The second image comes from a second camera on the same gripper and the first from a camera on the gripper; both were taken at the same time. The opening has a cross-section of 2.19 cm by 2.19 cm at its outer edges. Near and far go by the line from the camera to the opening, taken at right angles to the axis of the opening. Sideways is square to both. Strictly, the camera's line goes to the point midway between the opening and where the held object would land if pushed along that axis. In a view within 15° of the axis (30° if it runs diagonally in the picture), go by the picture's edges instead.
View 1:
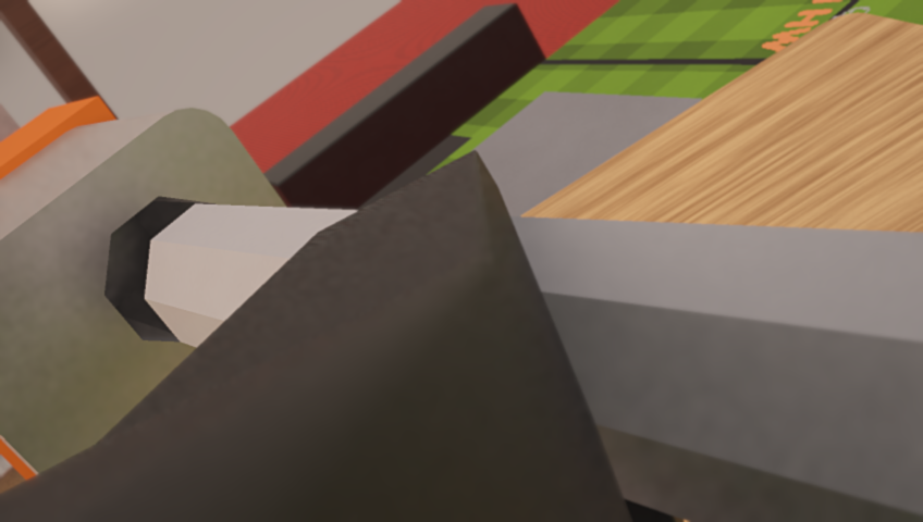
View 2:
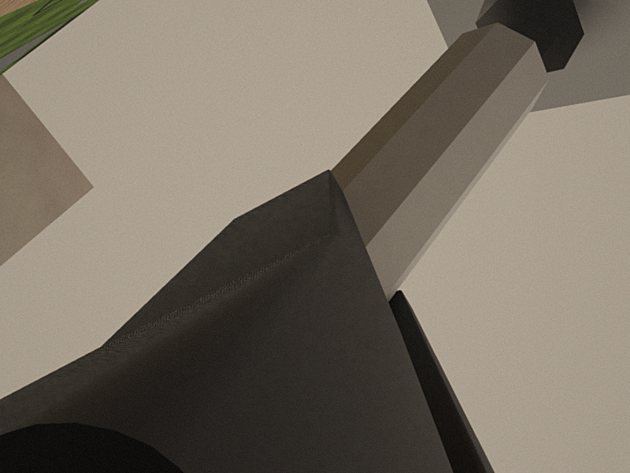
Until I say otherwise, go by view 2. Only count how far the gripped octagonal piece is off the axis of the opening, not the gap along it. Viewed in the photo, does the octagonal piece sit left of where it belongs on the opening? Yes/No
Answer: No
